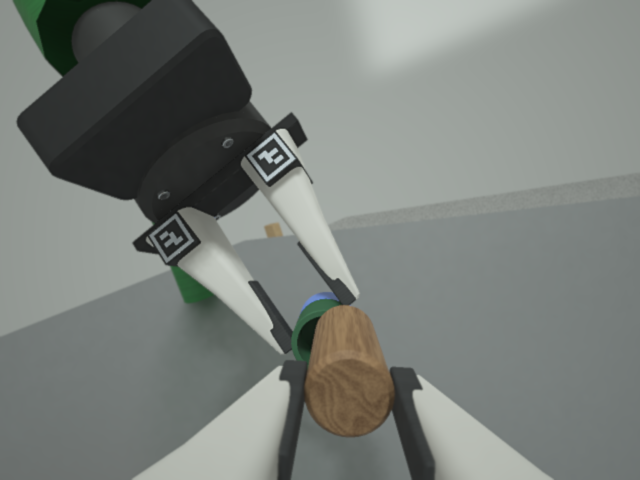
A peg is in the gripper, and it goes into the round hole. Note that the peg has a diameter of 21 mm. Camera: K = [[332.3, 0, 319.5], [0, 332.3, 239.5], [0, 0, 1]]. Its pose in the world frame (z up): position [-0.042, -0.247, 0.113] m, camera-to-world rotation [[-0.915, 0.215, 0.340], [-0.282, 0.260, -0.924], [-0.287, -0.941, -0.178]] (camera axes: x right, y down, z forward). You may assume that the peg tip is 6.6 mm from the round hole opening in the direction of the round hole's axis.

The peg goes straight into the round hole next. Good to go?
Not yet. Move the peg 7 mm left and 7 mm to the far side. Then push it straight in.
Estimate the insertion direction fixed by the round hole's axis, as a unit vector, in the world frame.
[0.28, -0.95, -0.13]
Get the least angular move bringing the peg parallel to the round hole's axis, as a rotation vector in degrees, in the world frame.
[0, 0, 0]
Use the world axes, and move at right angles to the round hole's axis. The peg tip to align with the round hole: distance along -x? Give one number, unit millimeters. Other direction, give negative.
-8
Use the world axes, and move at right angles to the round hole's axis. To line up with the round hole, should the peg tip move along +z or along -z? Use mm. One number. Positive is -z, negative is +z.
4
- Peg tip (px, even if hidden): (344, 333)
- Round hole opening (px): (324, 343)
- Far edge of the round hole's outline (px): (324, 370)
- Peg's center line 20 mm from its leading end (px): (346, 355)
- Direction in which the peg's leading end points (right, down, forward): [0.05, -0.06, 1.00]
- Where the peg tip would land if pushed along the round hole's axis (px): (344, 327)
